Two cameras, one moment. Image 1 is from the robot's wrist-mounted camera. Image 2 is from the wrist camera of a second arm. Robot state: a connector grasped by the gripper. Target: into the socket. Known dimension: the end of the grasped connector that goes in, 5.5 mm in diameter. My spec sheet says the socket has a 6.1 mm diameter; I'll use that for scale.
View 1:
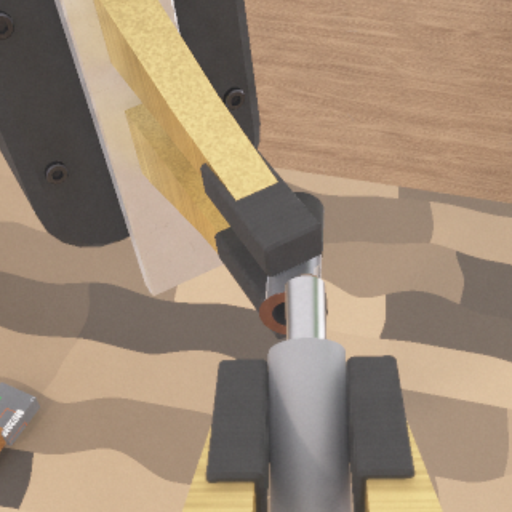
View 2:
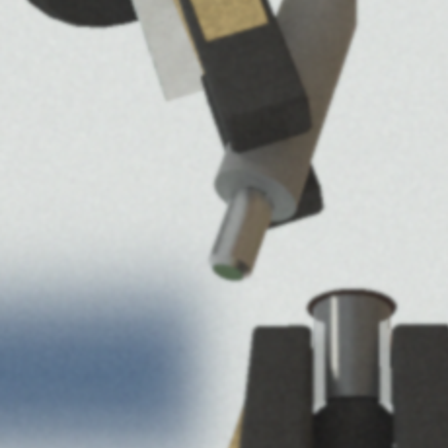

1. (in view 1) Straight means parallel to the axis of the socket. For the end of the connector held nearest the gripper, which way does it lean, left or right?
right

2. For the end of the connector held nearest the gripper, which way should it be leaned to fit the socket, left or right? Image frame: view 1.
left

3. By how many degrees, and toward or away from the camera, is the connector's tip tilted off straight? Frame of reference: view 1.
15 degrees, toward the camera.

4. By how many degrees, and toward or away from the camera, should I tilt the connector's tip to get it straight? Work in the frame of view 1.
15 degrees, away from the camera.

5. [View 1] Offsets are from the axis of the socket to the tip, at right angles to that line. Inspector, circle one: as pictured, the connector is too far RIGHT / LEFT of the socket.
Right

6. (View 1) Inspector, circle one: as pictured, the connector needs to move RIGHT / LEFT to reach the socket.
Left

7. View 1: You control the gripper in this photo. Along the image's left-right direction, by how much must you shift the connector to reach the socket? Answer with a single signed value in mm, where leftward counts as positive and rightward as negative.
+1.7 mm

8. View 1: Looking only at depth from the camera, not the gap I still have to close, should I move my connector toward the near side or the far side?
Toward the far side.
